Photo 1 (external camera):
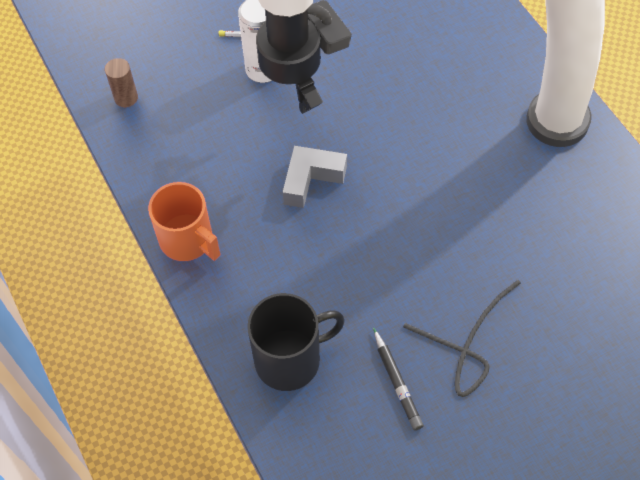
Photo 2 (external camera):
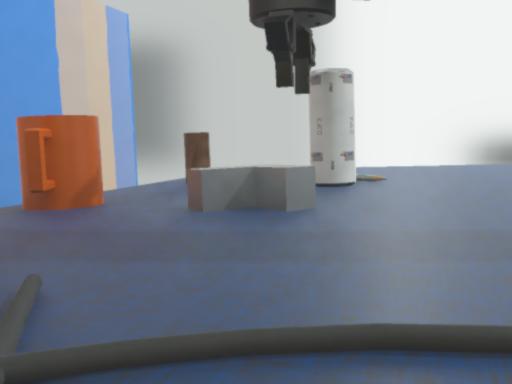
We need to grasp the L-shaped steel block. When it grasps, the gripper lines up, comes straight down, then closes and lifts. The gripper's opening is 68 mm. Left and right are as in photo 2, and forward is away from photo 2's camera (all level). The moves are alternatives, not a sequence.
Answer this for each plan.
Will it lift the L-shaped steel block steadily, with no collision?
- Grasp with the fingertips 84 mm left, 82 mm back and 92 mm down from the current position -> No
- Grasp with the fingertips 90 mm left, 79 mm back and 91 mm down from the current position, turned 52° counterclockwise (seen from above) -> No
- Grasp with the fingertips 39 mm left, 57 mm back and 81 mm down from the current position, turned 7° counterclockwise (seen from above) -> Yes
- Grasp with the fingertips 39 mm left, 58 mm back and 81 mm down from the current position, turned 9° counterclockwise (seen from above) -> Yes
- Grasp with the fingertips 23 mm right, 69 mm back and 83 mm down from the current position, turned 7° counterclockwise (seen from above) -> No
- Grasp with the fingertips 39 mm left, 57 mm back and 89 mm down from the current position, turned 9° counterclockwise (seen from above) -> Yes
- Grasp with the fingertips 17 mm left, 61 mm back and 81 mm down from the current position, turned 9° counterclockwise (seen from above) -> No
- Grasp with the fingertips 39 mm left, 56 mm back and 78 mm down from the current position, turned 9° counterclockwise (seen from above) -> Yes
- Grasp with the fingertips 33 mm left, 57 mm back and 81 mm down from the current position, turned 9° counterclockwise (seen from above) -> Yes
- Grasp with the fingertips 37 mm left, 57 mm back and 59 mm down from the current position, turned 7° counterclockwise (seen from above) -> No
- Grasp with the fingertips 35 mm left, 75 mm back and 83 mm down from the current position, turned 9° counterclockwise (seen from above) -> No
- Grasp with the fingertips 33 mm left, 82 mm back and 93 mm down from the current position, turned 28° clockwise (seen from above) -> No
